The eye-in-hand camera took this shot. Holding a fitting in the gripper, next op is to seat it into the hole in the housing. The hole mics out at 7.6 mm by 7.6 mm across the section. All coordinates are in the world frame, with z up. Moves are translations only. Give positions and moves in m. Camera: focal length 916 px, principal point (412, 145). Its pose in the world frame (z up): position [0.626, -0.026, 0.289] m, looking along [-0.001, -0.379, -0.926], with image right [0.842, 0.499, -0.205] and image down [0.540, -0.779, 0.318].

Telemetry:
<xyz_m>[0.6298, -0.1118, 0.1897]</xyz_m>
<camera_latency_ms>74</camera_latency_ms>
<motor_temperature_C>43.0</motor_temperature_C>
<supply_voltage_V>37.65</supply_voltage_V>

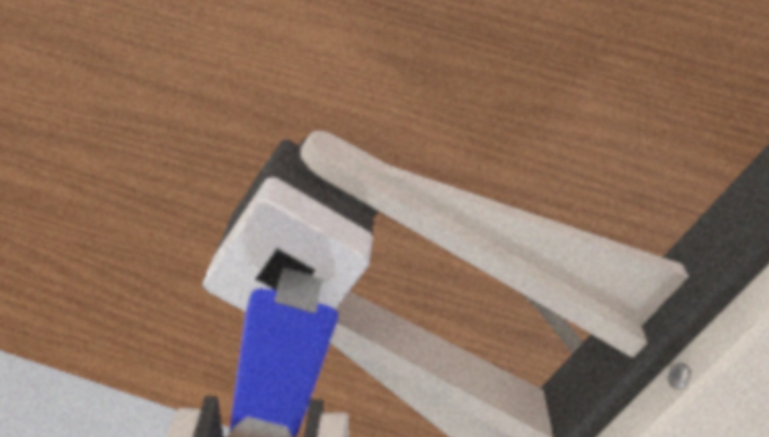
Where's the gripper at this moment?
[0.6298, -0.1118, 0.1897]
